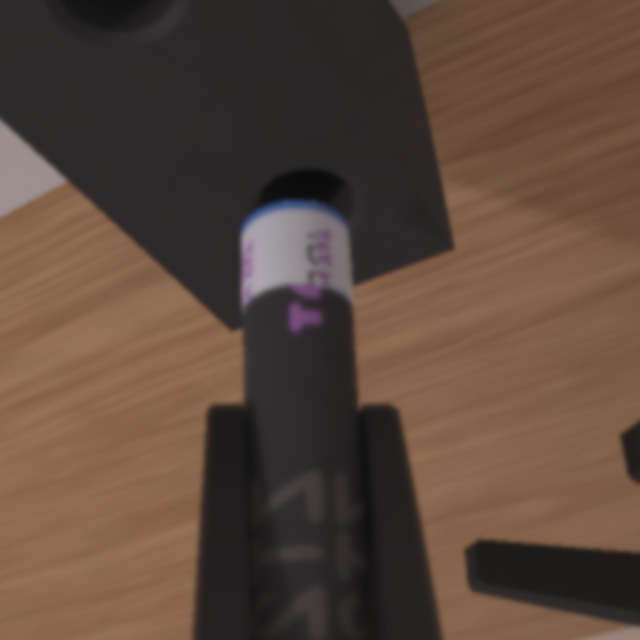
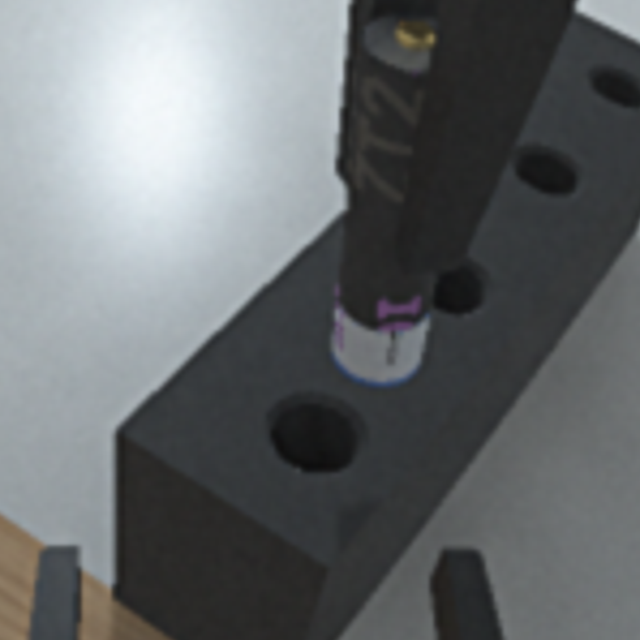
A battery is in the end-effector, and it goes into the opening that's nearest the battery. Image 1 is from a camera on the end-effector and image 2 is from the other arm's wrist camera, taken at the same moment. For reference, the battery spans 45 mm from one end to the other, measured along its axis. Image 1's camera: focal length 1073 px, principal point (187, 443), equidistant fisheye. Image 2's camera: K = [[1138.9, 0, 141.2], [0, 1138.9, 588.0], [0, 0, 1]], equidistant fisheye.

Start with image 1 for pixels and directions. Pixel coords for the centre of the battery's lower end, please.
(295, 230)
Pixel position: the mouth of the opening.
(307, 209)
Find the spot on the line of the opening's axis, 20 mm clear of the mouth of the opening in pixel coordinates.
(320, 359)
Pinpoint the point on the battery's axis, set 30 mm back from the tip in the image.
(303, 515)
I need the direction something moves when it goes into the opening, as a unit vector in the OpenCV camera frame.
[0.00, -0.87, 0.50]
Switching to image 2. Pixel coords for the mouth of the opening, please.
(316, 433)
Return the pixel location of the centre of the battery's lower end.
(376, 354)
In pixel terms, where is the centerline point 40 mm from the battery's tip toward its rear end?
(412, 76)
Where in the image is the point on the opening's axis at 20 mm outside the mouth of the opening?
(344, 320)
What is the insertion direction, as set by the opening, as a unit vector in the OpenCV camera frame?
[-0.03, 0.50, 0.87]
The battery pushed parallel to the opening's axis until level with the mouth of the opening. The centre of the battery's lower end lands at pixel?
(361, 404)
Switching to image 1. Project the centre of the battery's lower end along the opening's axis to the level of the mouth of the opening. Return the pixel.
(289, 162)
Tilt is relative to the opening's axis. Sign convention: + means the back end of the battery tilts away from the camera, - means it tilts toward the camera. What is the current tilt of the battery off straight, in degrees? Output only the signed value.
+5
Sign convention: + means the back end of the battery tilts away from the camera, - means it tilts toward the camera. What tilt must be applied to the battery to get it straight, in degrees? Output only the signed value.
-5
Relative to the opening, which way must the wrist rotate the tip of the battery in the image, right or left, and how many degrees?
Left, 2 degrees
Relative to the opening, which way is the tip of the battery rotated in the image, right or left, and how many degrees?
Right, 2 degrees
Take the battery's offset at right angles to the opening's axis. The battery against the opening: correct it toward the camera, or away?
away
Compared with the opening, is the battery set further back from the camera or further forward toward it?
Further forward
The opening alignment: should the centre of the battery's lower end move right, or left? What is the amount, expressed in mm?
Right, 1 mm
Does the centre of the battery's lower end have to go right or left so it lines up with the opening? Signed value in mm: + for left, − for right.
-1
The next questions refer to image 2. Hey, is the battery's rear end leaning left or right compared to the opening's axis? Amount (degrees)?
Left, 5°
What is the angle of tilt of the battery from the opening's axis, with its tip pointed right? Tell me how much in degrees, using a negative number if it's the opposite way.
5
